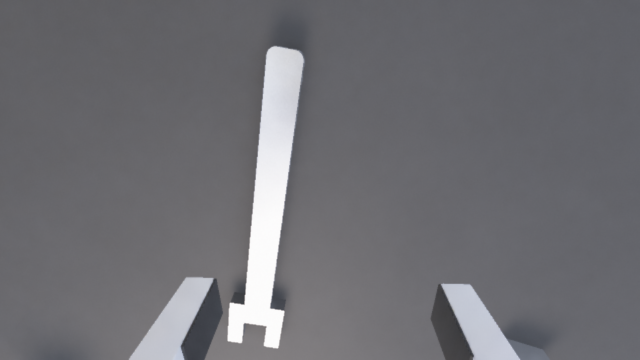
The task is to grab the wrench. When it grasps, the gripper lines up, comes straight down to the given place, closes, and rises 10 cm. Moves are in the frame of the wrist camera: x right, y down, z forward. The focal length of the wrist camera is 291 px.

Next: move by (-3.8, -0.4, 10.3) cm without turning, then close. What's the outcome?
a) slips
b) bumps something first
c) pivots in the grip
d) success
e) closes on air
d

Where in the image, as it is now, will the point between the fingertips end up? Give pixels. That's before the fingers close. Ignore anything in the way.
(266, 229)

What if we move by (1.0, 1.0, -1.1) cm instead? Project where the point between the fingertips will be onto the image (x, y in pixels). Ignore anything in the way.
(362, 350)

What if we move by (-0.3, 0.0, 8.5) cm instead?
(318, 241)

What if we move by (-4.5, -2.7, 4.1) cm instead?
(226, 201)

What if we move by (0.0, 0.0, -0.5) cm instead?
(326, 305)

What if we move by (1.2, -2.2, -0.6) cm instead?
(366, 231)

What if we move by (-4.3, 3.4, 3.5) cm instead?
(225, 344)

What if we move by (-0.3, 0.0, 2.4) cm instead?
(316, 273)
